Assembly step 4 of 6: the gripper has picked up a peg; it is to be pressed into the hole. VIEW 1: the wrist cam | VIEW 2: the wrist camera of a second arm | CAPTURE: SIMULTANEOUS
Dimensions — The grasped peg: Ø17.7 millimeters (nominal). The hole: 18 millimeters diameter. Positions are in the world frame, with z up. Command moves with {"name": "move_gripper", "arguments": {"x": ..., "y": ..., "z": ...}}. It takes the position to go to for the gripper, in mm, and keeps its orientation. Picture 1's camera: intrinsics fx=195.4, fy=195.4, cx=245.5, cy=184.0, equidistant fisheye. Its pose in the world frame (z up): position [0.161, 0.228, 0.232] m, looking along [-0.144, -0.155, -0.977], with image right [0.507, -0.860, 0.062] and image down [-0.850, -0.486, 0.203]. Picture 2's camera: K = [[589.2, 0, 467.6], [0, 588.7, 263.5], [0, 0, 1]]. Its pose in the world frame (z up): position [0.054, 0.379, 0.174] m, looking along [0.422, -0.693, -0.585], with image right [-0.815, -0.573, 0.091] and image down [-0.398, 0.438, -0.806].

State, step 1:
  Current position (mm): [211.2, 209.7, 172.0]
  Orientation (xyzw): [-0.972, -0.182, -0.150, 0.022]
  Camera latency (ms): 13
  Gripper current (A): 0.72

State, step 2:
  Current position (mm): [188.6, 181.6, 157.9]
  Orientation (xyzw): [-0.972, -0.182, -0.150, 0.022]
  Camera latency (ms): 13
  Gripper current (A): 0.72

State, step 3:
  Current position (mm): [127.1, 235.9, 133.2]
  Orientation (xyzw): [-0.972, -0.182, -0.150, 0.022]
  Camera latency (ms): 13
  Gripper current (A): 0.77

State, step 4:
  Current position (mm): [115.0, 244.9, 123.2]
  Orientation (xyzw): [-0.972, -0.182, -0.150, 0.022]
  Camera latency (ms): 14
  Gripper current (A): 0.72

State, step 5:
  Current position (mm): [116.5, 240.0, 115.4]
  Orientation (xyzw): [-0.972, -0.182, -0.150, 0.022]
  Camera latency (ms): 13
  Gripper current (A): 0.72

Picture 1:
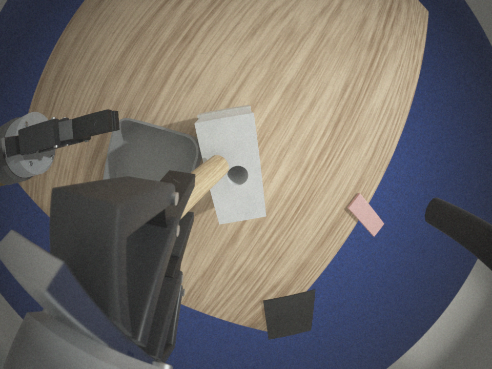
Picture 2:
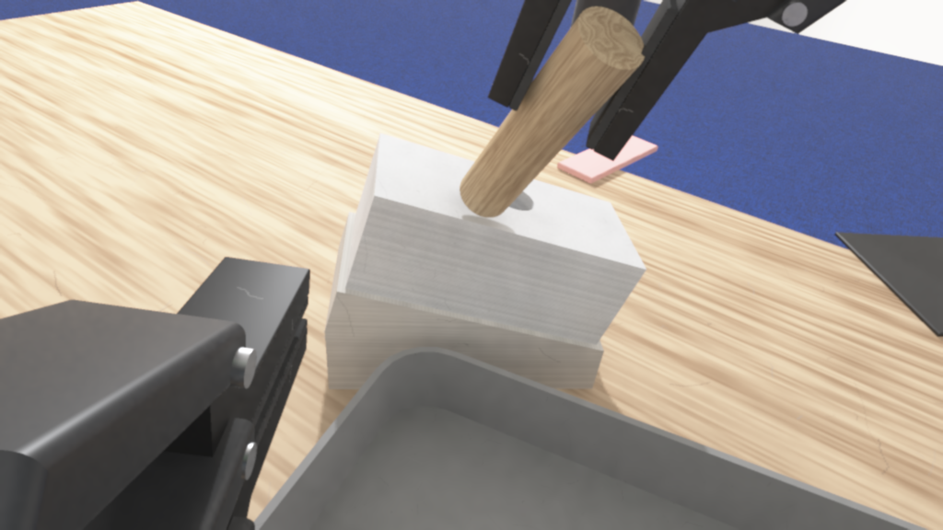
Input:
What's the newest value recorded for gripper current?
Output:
0.72 A
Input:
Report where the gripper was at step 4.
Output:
[115.0, 244.9, 123.2]
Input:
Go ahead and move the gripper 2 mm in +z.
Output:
{"name": "move_gripper", "arguments": {"x": 116.5, "y": 240.0, "z": 117.4}}
